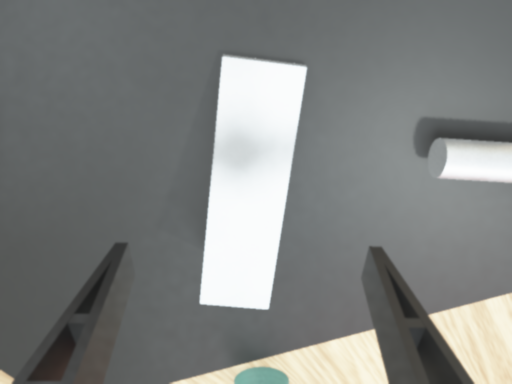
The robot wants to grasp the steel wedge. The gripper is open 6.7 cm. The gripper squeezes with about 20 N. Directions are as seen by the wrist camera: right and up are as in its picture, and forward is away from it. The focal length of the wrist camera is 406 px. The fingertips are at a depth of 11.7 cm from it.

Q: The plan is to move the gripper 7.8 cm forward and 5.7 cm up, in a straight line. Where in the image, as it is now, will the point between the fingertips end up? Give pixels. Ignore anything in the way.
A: [251, 114]

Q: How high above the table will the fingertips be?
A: -0.6 cm

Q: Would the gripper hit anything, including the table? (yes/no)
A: yes
